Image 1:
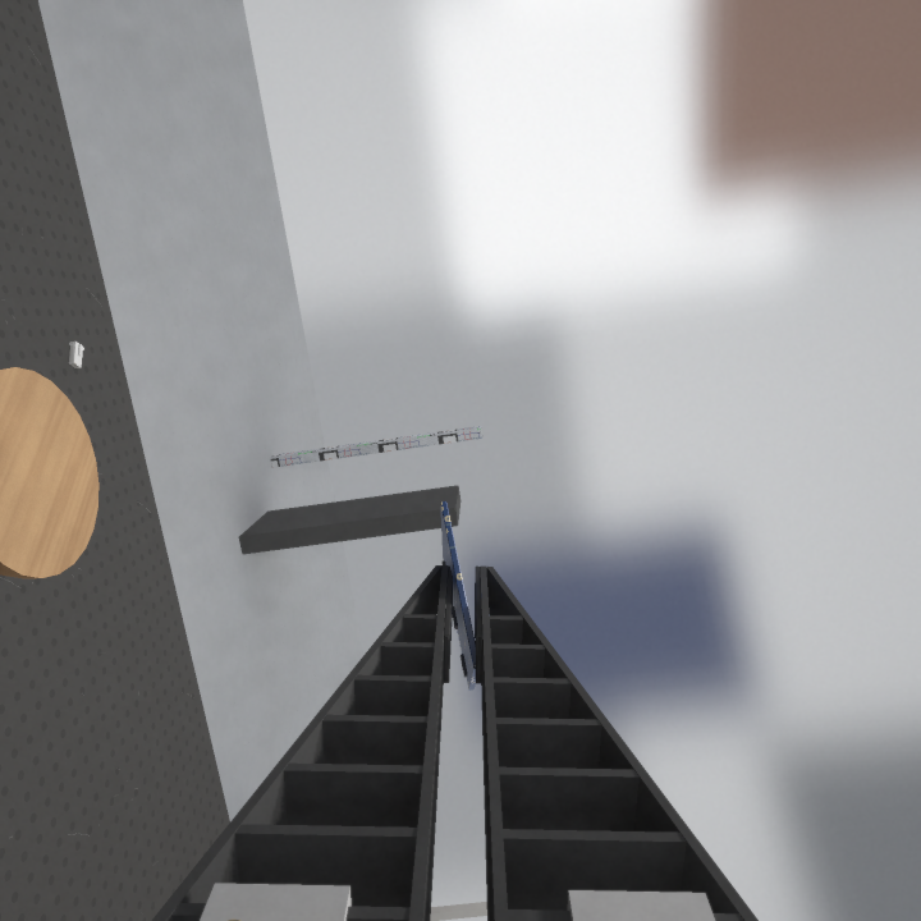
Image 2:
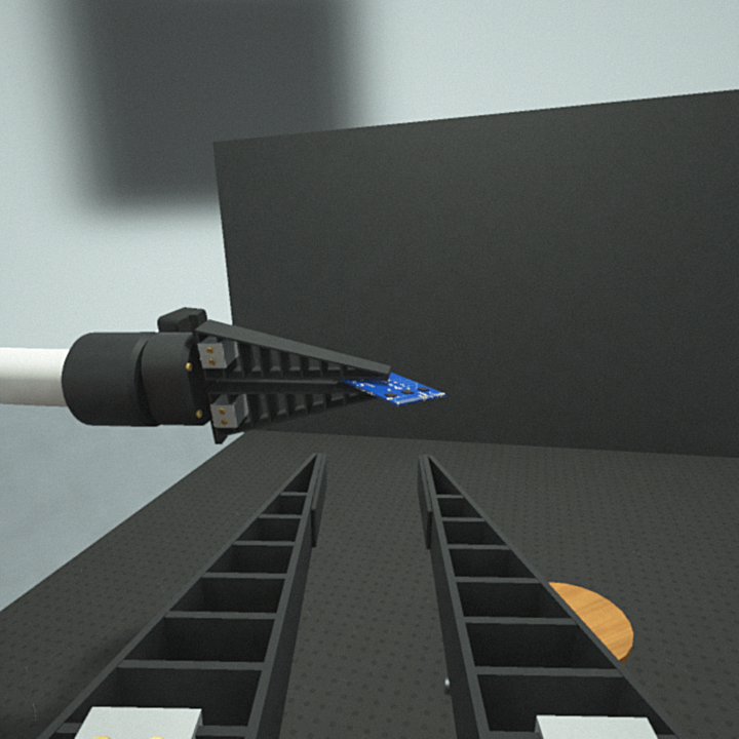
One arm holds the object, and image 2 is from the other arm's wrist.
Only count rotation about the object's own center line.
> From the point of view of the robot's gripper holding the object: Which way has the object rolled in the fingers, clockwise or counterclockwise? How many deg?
Counterclockwise, 12°

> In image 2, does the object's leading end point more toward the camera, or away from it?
Toward
